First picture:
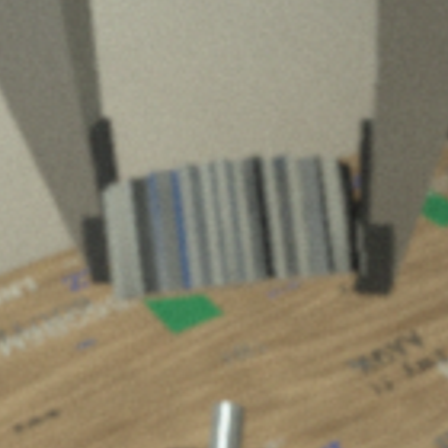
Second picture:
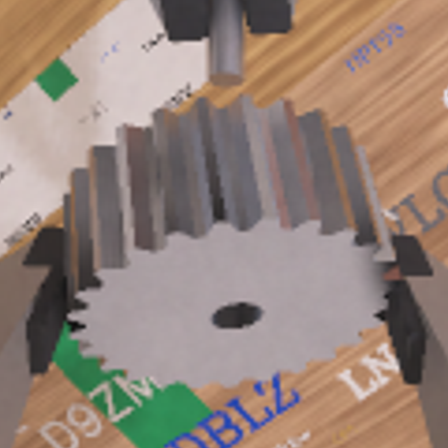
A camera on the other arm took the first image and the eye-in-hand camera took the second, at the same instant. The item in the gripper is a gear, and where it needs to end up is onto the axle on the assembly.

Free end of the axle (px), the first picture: (229, 406)
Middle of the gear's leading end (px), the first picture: (239, 286)
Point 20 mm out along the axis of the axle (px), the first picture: (238, 308)
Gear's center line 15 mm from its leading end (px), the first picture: (230, 210)
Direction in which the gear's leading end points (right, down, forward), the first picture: [0.12, 0.99, 0.12]
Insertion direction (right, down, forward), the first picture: [-0.11, 0.97, -0.20]
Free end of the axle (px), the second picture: (225, 80)
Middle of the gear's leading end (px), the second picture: (218, 201)
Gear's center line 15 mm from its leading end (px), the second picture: (231, 282)
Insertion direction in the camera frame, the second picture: [0.03, -0.96, 0.28]
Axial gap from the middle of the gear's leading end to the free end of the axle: 22.7 mm
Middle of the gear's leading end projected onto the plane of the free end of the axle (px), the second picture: (222, 67)
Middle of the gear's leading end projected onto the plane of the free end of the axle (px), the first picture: (228, 400)
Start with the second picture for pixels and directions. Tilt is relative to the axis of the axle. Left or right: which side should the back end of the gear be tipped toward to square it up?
Left
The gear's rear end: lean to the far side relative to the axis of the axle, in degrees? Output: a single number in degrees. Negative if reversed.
-20.9
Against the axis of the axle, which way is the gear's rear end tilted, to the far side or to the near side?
Near side
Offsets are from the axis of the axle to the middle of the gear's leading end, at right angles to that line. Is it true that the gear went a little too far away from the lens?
No
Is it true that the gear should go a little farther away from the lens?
Yes
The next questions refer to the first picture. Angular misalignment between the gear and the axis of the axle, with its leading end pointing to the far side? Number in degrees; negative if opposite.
19.3
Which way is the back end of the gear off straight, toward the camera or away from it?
Toward the camera, by 19.3°.
